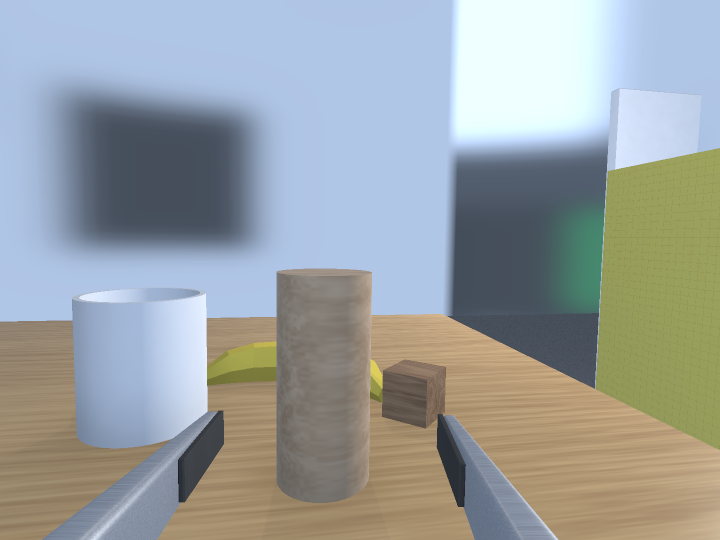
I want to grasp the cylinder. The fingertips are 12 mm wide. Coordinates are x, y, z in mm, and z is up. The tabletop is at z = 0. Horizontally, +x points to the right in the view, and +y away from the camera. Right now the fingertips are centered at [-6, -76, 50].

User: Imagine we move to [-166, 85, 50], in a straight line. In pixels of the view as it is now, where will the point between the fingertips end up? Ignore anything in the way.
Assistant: [124, 327]

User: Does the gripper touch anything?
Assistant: Yes.

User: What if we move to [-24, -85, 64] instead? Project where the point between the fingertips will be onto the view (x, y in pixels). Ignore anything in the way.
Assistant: [273, 400]

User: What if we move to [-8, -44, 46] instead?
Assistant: [332, 405]

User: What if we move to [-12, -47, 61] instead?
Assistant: [321, 371]

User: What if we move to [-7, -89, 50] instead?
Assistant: [325, 446]

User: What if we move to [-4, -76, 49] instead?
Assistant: [338, 432]

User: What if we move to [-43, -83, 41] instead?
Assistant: [217, 464]

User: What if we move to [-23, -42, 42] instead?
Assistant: [296, 411]
